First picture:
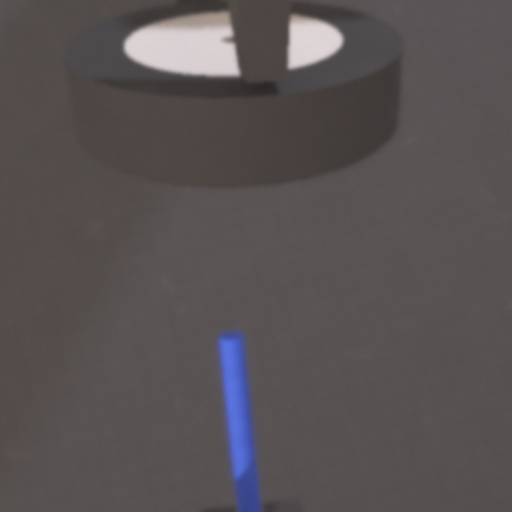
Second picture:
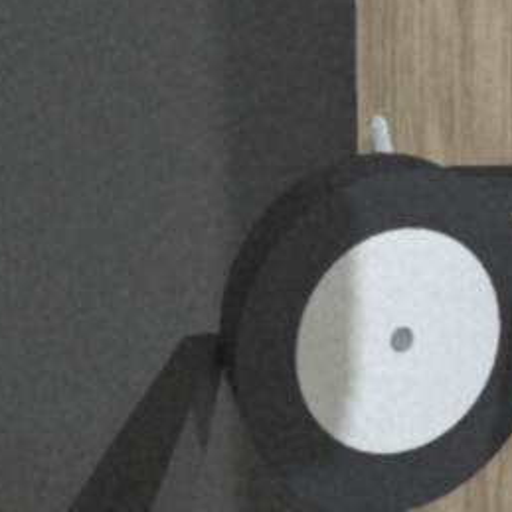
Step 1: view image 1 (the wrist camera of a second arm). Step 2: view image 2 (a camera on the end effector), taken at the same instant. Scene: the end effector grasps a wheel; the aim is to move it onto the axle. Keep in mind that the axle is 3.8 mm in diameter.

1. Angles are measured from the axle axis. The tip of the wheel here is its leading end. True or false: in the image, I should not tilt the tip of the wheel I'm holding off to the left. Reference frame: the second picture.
True

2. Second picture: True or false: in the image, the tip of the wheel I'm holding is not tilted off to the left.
False

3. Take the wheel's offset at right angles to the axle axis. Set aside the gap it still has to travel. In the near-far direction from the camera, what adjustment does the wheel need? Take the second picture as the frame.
Move it farther from the camera.

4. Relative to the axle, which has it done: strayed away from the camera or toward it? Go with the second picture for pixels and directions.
toward

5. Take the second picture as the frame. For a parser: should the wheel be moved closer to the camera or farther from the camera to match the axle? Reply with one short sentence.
It should be moved farther from the camera.

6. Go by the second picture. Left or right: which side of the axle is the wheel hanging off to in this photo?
left

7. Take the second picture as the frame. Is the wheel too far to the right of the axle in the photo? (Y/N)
N
